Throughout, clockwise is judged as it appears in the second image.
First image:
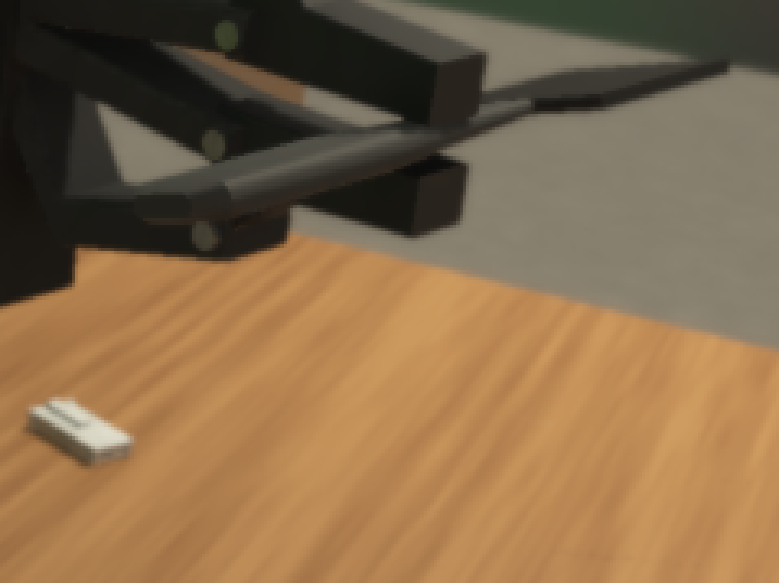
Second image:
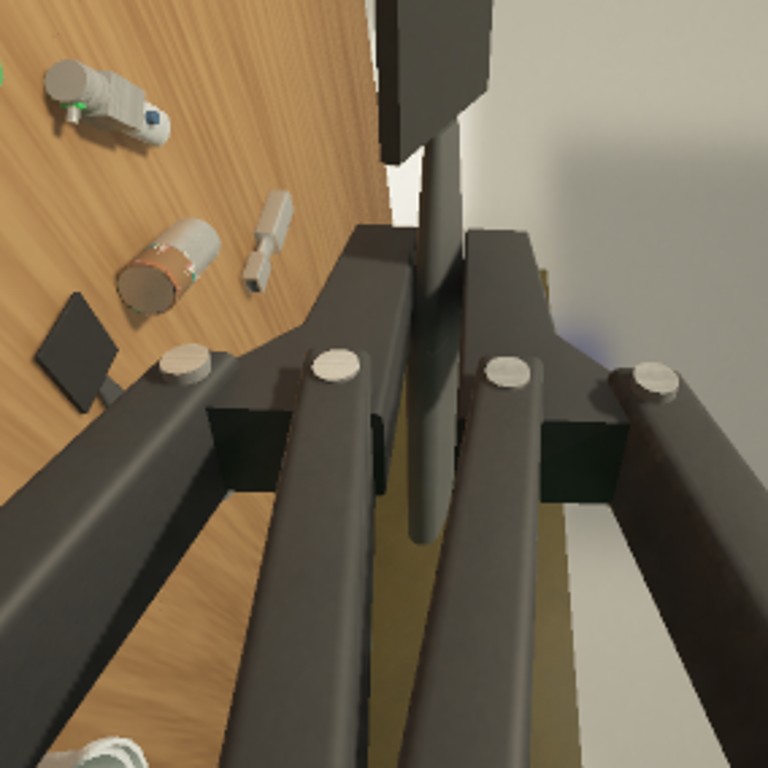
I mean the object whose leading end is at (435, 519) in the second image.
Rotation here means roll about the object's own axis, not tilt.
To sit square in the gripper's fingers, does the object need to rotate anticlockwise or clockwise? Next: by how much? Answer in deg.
anticlockwise, 19°
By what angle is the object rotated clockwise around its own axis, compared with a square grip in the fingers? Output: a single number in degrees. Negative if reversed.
19
